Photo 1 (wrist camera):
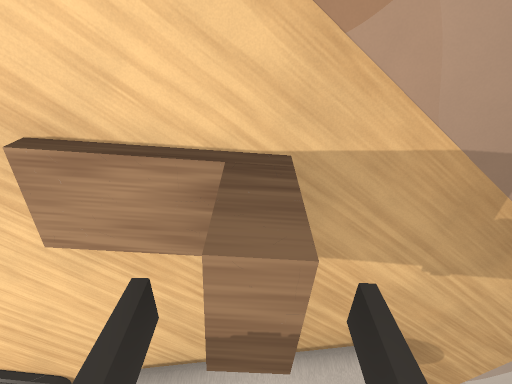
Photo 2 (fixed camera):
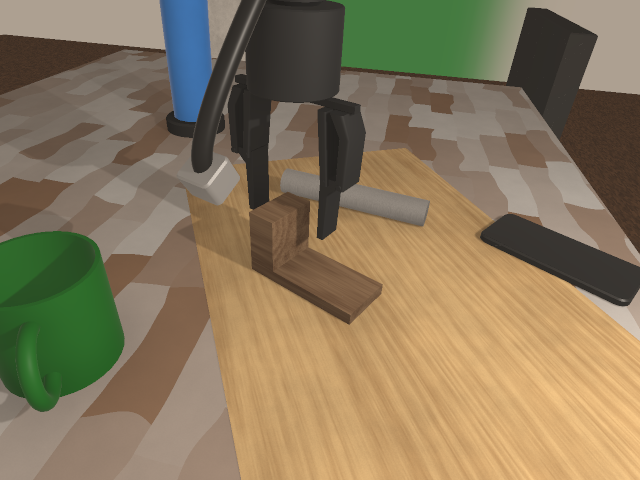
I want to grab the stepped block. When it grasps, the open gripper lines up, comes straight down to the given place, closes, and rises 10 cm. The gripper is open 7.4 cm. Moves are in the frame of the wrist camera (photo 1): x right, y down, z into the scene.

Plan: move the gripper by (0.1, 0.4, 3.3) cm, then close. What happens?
A finger catches its edge, and pushes it aside.

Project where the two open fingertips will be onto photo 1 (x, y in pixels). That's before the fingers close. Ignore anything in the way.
(181, 282) and (330, 285)

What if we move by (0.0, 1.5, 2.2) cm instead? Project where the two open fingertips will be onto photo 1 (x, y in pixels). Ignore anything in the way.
(172, 313) and (335, 316)
